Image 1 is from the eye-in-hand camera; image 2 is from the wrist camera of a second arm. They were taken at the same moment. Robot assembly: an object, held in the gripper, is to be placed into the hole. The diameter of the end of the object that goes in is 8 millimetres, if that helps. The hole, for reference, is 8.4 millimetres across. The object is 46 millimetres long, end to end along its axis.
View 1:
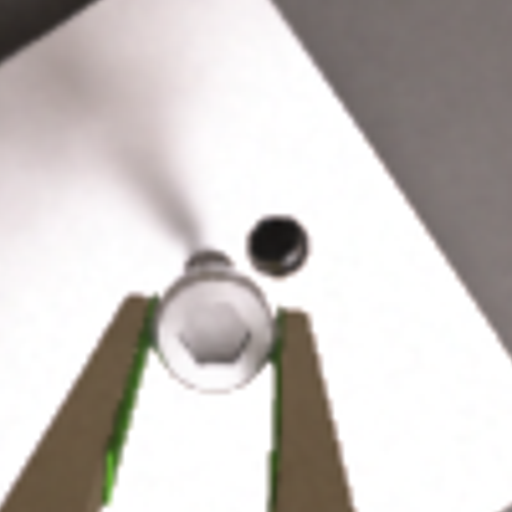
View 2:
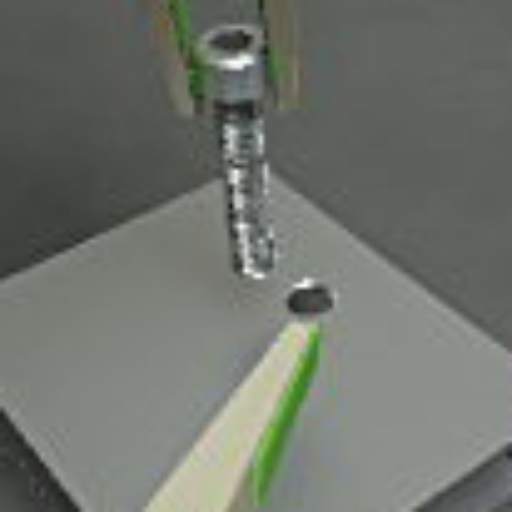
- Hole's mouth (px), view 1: [277, 246]
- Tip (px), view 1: [210, 277]
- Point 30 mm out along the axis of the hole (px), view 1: [292, 272]
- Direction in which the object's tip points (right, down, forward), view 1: [0.00, 0.11, 0.99]
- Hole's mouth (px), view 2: [309, 298]
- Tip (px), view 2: [254, 265]
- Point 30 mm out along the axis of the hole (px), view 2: [299, 168]
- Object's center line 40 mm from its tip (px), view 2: [234, 73]
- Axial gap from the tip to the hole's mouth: 11.6 mm
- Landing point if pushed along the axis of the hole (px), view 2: [259, 313]
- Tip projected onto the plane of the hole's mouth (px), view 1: [209, 267]
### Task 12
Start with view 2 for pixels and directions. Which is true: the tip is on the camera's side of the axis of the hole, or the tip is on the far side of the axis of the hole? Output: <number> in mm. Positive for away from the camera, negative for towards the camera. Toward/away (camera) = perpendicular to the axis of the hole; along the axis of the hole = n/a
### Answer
-2.8
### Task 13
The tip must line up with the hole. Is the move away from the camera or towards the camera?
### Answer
Away
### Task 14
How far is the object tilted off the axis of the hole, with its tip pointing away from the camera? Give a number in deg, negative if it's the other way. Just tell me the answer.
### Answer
0
